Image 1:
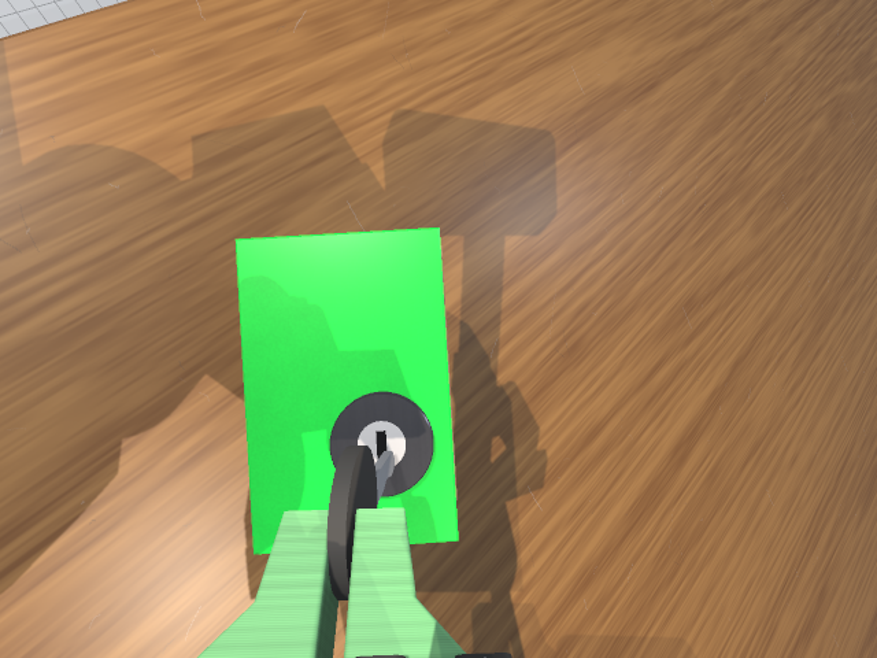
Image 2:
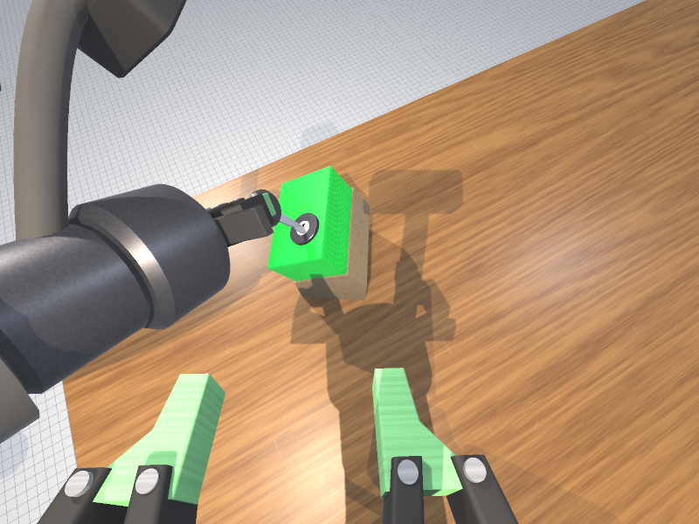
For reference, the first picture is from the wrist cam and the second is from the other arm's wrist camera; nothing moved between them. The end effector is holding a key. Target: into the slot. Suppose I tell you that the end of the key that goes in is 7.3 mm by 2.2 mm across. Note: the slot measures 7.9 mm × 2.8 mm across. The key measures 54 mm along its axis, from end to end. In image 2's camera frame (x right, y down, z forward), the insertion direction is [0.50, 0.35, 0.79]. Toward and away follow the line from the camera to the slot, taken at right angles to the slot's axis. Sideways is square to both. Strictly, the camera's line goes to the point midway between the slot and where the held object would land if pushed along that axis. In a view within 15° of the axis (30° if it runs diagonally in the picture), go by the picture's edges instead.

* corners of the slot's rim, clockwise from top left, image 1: (375,431), (385,430), (387,459), (377,460)
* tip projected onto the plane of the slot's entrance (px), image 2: (304,232)
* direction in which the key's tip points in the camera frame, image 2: [0.57, 0.34, 0.75]
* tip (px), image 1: (390,461)
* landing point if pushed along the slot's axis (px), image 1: (390,461)
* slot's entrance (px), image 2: (303,227)

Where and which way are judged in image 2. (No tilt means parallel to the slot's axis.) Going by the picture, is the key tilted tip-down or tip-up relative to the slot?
tip-up
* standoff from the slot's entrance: 0.2 mm
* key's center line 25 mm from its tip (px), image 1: (372,491)
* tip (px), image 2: (304,232)
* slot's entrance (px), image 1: (381,445)

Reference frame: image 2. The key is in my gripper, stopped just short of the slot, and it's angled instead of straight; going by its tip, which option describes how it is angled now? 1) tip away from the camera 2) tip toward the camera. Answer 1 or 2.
2

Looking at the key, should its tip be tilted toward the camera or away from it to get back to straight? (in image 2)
away

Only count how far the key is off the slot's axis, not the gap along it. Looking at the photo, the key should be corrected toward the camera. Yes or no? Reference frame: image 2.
No

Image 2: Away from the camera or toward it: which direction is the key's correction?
Away from the camera.
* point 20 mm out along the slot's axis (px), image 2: (286,216)
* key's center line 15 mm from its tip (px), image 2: (291,224)
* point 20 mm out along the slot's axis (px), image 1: (373,464)

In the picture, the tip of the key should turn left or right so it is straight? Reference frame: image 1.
left

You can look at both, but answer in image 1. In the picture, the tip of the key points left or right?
right
